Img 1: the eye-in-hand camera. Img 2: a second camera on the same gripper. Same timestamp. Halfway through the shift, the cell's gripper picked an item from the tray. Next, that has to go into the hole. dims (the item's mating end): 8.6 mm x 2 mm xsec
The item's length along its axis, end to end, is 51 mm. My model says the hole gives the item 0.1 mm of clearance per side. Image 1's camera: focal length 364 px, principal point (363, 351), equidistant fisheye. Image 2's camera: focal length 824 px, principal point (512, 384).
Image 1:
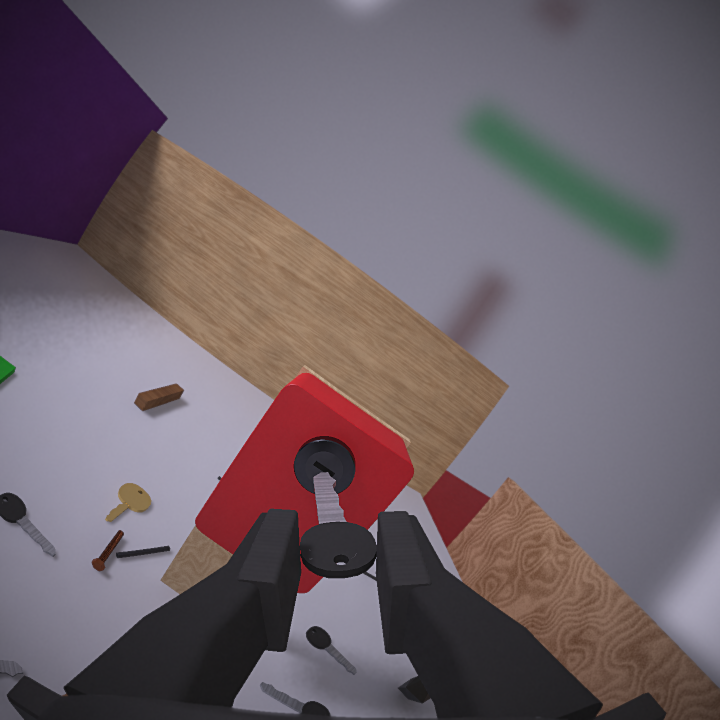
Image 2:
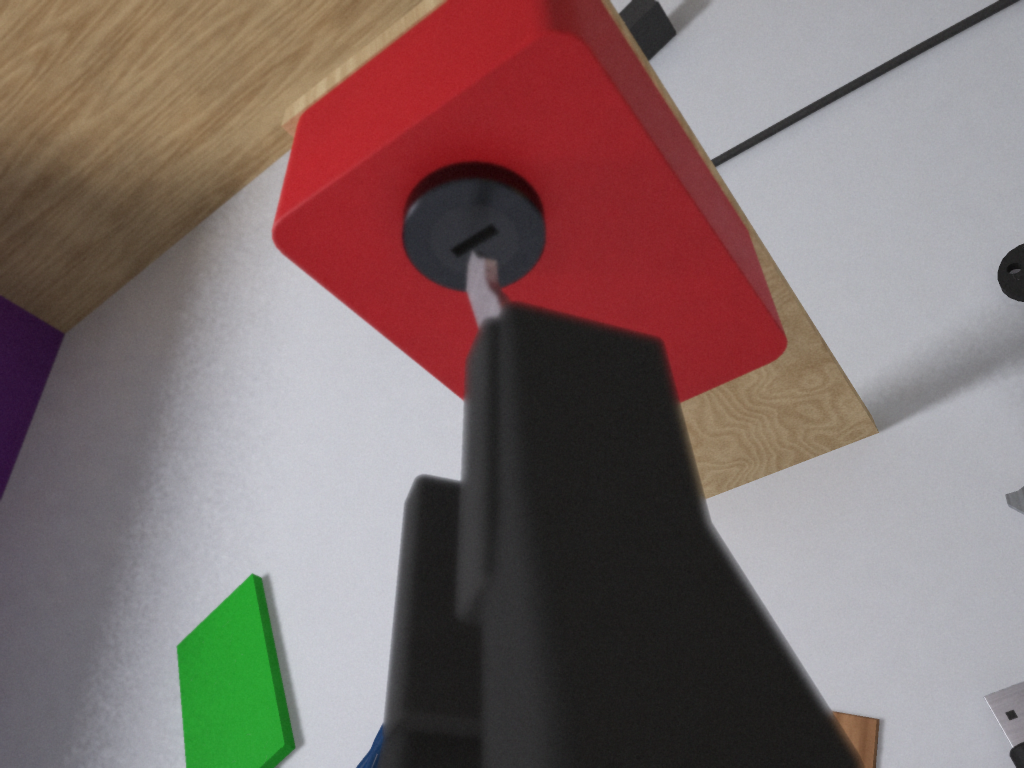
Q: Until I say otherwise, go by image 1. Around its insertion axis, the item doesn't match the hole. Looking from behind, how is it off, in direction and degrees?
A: Counter-clockwise by 35°
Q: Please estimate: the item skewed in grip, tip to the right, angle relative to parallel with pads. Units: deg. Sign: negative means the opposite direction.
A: -9
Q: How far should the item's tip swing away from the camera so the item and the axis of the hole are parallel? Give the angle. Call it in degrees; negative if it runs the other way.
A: 5
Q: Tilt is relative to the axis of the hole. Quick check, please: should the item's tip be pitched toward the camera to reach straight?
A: No
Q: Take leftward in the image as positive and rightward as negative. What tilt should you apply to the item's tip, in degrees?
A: -12°
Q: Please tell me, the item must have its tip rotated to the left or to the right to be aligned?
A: To the right.
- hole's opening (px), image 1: (324, 469)
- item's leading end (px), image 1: (324, 474)
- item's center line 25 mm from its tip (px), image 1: (331, 515)
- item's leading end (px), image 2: (476, 258)
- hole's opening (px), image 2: (474, 240)
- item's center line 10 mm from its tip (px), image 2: (488, 293)
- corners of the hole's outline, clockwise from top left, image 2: (449, 249), (491, 223), (500, 232), (457, 257)
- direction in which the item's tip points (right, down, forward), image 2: [-0.22, -0.65, 0.73]
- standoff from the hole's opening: 5.1 mm
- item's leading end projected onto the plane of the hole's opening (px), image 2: (476, 238)
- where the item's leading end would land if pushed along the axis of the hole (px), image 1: (325, 469)
